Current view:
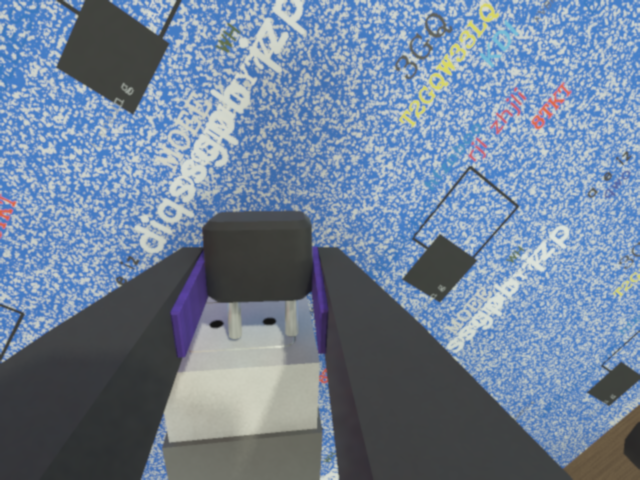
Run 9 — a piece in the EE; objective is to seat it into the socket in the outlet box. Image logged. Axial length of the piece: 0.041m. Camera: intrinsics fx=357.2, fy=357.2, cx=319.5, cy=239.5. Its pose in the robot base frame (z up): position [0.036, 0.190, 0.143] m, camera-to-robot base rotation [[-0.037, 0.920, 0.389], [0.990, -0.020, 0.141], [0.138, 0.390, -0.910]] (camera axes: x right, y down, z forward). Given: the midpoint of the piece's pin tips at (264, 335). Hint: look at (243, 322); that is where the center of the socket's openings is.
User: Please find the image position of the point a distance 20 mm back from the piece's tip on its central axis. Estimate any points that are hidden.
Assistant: (261, 279)
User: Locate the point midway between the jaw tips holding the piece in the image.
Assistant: (262, 263)
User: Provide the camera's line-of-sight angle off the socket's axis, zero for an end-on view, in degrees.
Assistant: 54 degrees
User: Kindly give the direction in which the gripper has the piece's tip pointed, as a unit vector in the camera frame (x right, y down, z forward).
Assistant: [0.00, 0.97, 0.23]
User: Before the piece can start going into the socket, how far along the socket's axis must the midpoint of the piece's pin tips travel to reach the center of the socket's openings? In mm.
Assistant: 2 mm
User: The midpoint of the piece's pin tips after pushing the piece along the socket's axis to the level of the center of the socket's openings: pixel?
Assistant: (264, 339)
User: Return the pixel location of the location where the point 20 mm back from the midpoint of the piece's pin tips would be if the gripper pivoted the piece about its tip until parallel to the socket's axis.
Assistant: (262, 284)
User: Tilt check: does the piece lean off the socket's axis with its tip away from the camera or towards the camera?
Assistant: towards
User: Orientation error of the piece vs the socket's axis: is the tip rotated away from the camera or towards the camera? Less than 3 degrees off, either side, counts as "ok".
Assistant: towards
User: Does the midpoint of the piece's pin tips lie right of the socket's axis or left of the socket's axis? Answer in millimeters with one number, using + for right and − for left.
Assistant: 7
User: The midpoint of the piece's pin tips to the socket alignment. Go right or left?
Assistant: left
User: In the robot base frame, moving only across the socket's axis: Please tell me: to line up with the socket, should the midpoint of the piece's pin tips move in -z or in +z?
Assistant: -z
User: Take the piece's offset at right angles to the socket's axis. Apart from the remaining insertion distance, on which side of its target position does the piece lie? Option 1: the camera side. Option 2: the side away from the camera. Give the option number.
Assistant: 1
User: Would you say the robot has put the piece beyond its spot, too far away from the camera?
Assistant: No
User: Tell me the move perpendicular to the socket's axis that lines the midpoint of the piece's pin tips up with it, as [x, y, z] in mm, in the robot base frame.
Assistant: [0.0, -7.6, -10.4]
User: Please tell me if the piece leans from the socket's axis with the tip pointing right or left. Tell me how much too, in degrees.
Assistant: 0 degrees
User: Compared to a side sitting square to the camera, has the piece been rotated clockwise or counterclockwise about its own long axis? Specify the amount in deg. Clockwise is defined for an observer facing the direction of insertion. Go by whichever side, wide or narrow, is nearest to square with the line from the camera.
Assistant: clockwise, 5 degrees
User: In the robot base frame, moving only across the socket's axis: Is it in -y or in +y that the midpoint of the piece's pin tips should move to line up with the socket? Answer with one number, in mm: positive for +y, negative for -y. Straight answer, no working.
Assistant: -8
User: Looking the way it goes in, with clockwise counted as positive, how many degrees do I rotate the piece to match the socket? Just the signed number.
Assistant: -3
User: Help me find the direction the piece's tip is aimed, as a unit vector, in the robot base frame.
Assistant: [0.98, 0.01, 0.17]
